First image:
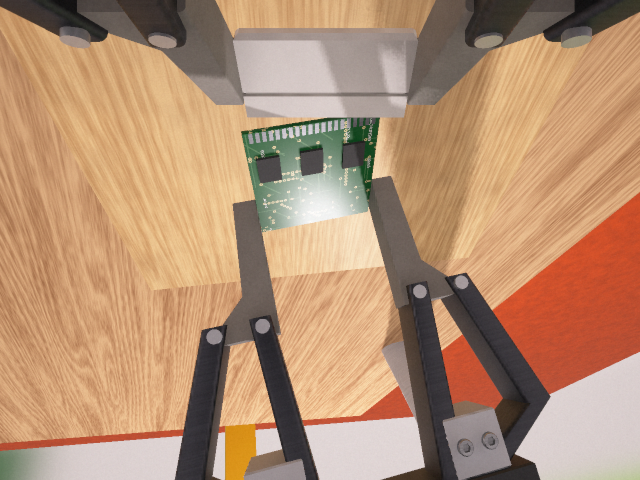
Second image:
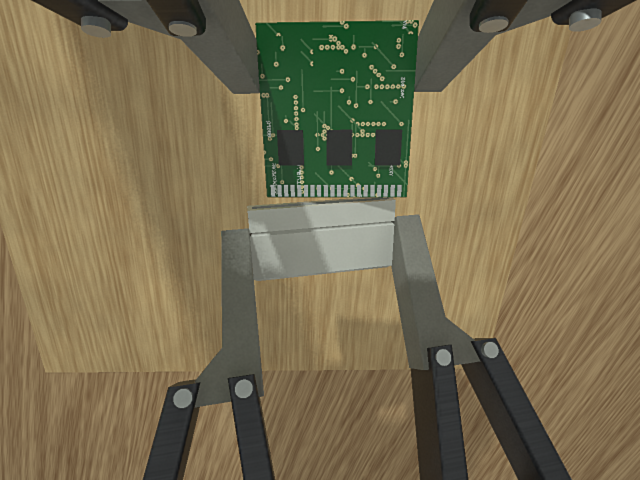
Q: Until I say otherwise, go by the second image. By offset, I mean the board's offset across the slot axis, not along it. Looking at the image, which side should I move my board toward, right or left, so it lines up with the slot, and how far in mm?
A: Left, 4.2 mm
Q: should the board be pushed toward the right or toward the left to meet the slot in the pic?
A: toward the left
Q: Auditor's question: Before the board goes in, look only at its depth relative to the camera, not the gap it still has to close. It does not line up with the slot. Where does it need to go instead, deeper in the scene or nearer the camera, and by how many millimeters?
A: Deeper in the scene, 0.7 mm
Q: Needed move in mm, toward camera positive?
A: -0.7 mm
